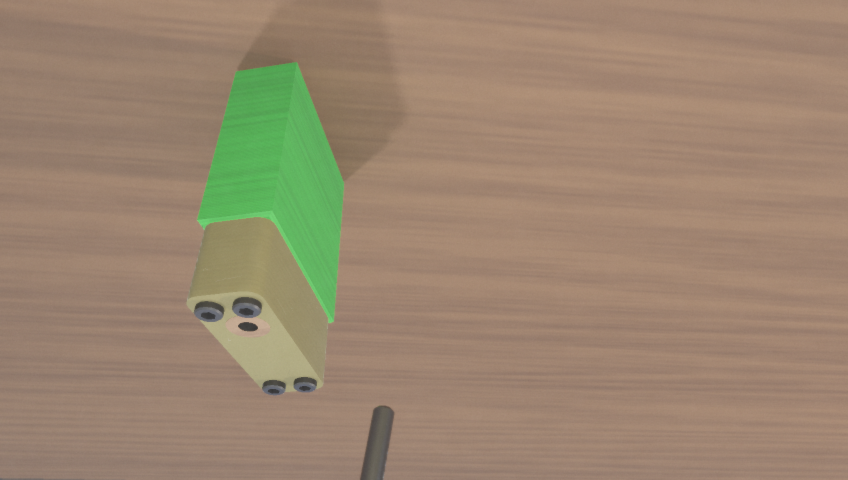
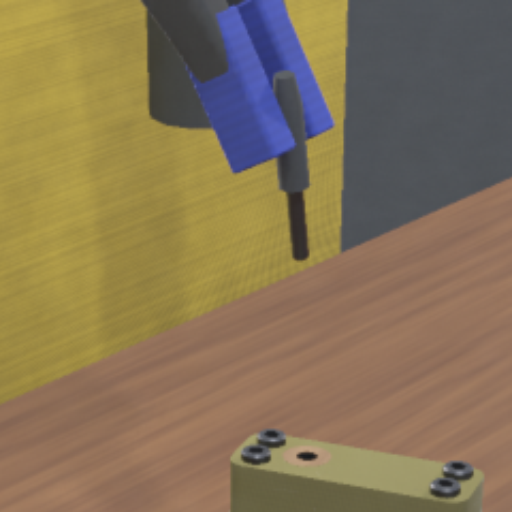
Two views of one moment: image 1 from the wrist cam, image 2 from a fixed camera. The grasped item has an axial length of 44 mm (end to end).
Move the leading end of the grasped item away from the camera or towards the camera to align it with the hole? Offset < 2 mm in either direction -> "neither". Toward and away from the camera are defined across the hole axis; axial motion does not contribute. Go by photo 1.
away
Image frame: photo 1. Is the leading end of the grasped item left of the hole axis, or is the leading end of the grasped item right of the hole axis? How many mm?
30 mm right
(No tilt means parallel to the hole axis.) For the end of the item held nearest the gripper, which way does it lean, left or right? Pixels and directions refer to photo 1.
left
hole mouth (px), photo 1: (248, 326)
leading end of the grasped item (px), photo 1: (384, 408)
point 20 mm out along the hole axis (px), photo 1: (234, 405)
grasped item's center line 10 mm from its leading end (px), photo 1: (374, 462)
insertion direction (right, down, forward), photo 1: [-0.02, -0.79, 0.61]
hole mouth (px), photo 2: (307, 456)
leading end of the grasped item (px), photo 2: (300, 258)
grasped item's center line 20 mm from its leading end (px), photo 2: (293, 177)
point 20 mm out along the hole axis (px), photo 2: (309, 371)
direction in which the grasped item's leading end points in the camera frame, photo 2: [0.09, 0.83, 0.55]
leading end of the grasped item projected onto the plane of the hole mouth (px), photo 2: (298, 382)
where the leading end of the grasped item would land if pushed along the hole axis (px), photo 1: (386, 272)
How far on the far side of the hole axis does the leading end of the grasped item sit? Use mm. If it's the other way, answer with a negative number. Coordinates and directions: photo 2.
41
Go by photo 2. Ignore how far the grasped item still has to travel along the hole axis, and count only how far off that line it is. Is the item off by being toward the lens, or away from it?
Away from the lens, 41 mm.
